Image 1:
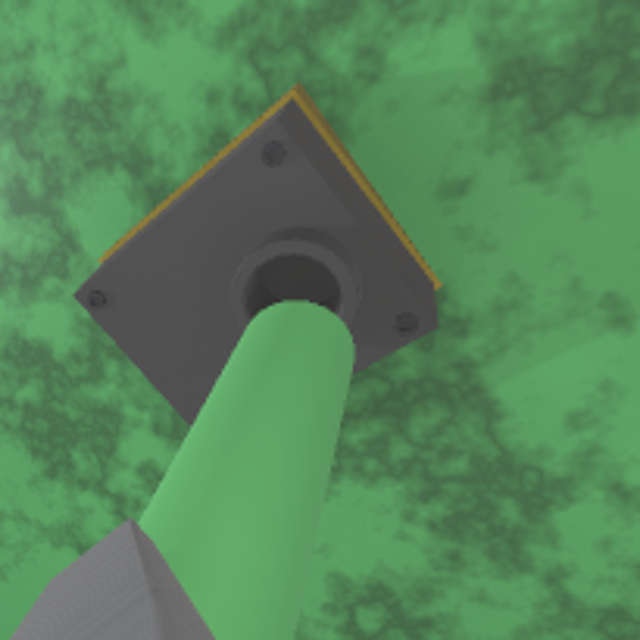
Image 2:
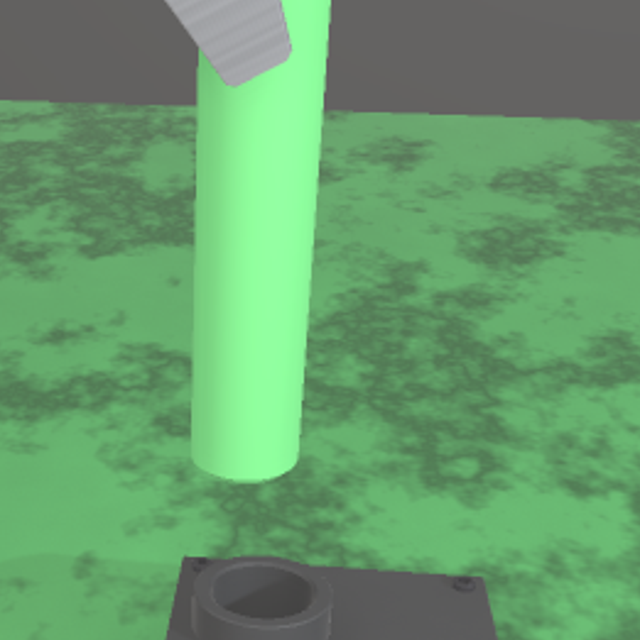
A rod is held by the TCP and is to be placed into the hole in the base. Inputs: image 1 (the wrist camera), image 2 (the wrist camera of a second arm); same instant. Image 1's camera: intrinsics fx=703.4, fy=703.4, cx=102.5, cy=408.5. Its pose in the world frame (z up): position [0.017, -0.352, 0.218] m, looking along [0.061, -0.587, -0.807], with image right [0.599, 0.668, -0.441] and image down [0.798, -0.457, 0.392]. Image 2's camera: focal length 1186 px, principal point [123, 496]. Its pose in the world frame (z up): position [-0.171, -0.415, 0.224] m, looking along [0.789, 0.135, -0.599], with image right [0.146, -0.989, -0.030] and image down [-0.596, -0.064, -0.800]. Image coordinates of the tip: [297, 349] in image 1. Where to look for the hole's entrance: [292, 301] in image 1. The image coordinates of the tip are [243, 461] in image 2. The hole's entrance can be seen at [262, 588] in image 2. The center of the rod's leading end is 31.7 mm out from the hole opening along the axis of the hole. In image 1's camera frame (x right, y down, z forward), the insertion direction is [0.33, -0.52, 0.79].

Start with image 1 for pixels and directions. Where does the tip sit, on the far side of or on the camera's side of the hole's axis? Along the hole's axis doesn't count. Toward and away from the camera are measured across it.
camera's side
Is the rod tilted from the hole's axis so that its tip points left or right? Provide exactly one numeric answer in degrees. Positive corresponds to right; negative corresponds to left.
+3
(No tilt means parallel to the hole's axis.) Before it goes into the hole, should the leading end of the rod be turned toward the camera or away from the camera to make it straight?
toward
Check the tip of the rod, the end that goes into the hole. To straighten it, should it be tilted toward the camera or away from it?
Toward the camera
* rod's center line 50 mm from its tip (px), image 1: [247, 481]
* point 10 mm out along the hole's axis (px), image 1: [287, 318]
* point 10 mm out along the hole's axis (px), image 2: [264, 551]
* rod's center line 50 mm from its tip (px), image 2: [253, 239]
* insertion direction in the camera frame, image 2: [0.00, 0.89, 0.46]
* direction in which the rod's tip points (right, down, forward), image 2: [0.01, 0.86, 0.51]
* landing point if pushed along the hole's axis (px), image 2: [238, 585]
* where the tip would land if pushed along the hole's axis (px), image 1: [312, 290]
